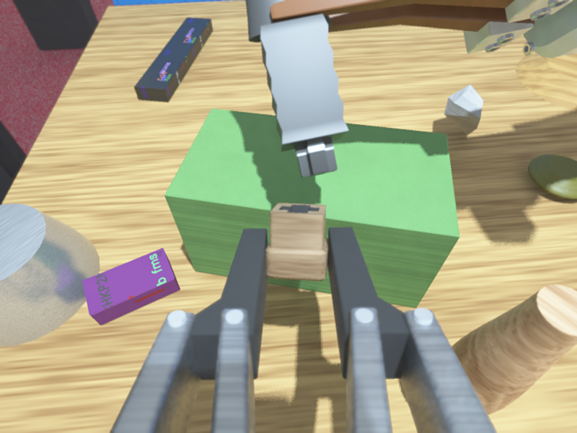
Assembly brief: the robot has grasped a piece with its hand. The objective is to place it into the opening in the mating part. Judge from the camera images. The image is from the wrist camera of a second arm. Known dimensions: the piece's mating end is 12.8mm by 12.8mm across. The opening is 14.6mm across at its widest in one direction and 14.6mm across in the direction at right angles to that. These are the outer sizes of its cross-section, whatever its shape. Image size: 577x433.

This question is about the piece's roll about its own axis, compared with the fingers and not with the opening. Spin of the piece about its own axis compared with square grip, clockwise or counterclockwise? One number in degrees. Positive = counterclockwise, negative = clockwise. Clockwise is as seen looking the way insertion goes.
1

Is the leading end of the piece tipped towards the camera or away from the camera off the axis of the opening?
towards

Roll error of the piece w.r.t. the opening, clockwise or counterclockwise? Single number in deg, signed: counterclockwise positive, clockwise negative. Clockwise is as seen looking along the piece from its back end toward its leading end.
11

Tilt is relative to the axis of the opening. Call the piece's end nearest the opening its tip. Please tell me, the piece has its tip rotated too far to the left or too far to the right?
Too far to the right.

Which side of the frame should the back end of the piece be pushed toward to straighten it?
Right

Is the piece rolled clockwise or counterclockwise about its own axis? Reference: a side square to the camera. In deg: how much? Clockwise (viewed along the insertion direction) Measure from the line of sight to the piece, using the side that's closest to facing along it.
8° counterclockwise

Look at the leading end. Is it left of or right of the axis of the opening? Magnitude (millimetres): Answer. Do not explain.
7 mm right

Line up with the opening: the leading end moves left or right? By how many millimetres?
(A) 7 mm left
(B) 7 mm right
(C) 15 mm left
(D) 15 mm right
A
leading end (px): (319, 174)
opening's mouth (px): (299, 208)
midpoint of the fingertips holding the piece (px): (271, 22)
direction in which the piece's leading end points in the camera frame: [0.20, 0.98, 0.05]
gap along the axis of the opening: 13 mm
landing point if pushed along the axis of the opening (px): (317, 210)
